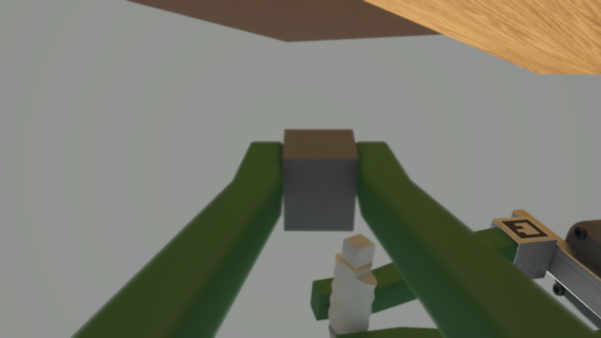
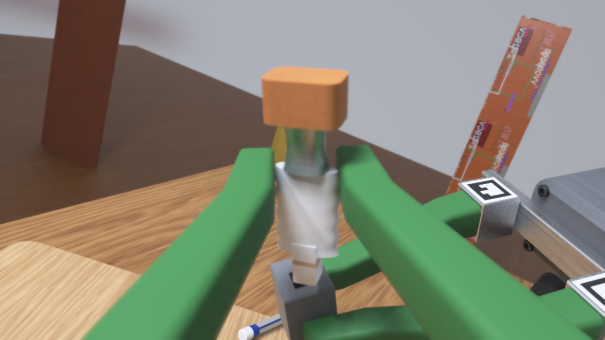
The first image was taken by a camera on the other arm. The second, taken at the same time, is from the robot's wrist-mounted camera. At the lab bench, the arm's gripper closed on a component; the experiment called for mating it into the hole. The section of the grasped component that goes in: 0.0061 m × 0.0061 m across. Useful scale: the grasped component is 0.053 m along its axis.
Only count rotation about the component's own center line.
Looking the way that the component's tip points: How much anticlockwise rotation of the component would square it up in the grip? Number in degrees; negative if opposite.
20.0

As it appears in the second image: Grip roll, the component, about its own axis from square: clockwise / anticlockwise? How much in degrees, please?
clockwise, 20.0°

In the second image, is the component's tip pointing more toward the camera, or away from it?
away

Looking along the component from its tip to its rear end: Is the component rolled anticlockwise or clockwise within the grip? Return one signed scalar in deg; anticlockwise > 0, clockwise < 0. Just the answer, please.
20.0

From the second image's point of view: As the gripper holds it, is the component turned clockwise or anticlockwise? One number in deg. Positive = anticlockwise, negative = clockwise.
-20.0

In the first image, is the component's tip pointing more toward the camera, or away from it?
toward
